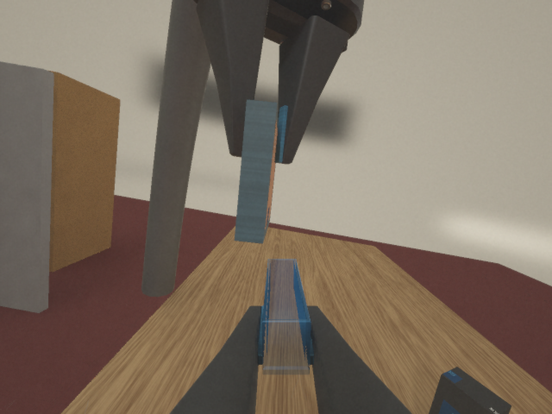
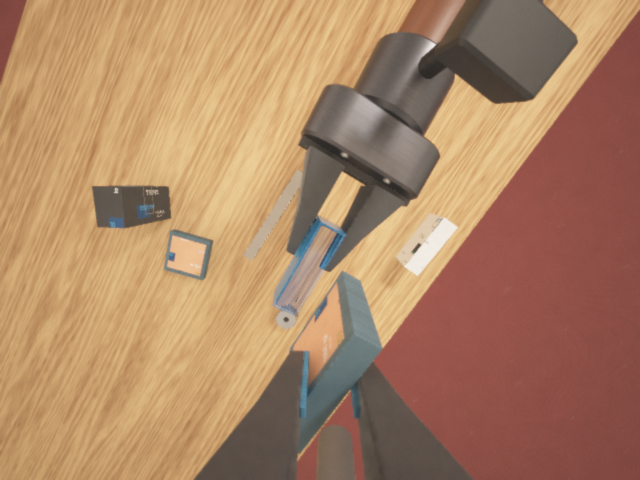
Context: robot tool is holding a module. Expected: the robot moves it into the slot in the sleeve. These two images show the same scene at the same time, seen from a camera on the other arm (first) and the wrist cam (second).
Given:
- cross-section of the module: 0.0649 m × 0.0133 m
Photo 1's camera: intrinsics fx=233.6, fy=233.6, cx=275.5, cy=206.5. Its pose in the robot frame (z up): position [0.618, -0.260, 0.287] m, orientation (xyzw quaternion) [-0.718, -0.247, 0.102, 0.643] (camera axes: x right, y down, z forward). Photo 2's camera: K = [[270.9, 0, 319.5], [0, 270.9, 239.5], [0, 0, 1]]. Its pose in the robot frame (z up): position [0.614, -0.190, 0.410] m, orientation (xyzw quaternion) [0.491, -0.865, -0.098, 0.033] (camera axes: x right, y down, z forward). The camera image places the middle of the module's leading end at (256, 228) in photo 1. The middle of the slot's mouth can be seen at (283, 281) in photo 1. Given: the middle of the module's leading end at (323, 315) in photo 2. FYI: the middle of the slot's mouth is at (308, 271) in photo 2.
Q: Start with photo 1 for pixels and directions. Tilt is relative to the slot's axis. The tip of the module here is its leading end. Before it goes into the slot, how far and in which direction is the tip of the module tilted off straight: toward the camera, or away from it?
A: 2° toward the camera
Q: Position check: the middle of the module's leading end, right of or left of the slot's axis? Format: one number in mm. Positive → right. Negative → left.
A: -15.8
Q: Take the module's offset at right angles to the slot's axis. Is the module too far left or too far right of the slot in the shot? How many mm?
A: Left, 15.8 mm
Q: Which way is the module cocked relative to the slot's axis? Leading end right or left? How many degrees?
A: 6° left
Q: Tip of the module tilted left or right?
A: Left
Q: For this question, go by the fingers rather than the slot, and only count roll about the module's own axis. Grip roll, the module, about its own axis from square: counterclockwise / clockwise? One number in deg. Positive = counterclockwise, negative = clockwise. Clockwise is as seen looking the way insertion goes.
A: -30
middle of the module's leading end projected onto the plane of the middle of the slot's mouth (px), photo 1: (256, 272)
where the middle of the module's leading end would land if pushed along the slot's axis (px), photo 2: (319, 294)
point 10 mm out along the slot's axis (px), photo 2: (309, 277)
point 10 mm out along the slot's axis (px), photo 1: (283, 264)
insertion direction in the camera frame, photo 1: [0.00, 0.99, 0.14]
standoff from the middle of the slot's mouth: 27.3 mm
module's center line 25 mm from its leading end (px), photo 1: (260, 186)
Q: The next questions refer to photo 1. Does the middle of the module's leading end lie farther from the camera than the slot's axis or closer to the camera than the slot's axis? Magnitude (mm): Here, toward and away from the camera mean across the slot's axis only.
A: 12.8 mm farther
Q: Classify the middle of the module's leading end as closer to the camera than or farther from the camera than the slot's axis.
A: farther
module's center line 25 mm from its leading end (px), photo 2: (324, 340)
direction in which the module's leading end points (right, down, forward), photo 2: [0.01, -0.28, 0.96]
